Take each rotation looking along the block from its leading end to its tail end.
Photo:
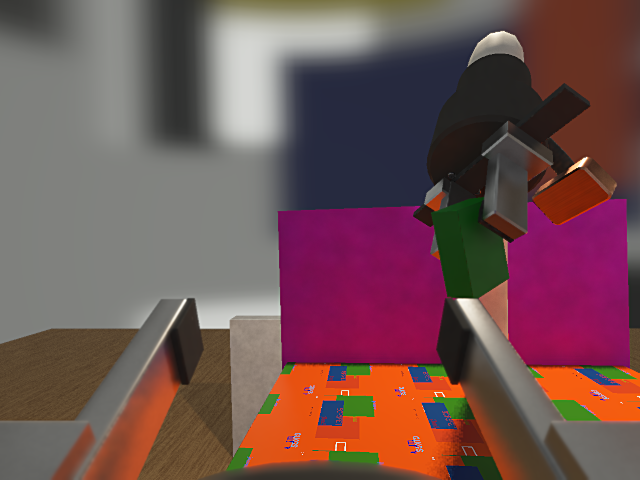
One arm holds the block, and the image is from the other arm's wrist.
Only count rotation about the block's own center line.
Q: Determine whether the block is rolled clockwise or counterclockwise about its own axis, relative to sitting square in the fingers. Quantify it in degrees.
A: clockwise, 27°
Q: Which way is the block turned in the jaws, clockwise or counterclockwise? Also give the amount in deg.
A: clockwise, 27°
